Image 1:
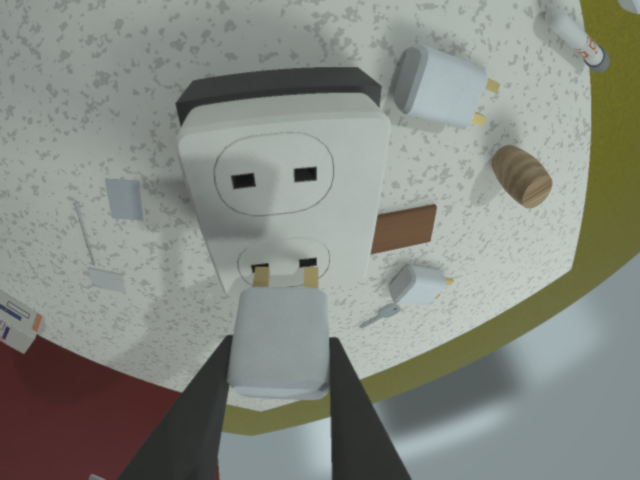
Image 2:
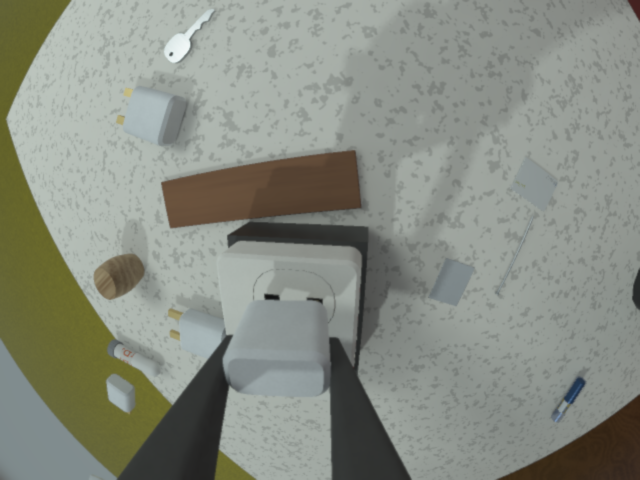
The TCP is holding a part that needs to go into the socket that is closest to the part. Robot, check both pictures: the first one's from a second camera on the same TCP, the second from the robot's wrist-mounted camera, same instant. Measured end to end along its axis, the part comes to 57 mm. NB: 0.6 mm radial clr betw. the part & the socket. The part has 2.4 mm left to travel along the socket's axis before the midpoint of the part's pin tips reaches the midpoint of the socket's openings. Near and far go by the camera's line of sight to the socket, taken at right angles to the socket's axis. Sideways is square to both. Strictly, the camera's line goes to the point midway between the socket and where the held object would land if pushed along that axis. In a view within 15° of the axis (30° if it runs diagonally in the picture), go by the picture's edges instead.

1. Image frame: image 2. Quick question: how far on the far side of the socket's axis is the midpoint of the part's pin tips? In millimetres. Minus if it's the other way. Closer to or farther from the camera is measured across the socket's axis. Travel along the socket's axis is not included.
0.6
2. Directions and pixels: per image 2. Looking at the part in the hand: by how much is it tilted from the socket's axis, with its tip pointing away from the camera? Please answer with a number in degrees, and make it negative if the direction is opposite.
6
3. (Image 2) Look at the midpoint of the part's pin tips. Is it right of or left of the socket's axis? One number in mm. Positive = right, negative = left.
-0.9
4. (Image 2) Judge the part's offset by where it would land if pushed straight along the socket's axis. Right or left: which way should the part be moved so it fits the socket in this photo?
right
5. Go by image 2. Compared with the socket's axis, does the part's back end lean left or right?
Right
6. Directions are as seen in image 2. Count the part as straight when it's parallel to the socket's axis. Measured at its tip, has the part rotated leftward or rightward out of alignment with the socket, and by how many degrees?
Leftward, 7°
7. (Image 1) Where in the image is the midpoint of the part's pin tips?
(287, 268)
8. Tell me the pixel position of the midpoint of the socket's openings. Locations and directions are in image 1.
(284, 265)
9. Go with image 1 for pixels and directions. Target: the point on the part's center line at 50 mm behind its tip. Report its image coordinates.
(279, 376)
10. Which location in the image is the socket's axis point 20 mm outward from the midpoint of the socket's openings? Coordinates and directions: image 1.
(288, 301)
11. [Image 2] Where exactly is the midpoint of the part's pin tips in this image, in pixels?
(289, 303)
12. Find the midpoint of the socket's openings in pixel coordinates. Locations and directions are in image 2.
(293, 301)
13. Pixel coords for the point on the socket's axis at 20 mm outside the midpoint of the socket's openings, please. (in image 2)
(282, 322)
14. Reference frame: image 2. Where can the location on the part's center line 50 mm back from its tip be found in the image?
(277, 366)
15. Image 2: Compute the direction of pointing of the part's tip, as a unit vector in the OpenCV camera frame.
[0.00, -0.27, 0.96]
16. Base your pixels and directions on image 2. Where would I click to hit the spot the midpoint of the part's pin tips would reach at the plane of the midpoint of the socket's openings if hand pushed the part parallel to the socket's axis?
(290, 301)
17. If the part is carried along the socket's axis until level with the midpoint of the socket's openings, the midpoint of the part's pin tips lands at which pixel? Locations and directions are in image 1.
(286, 264)
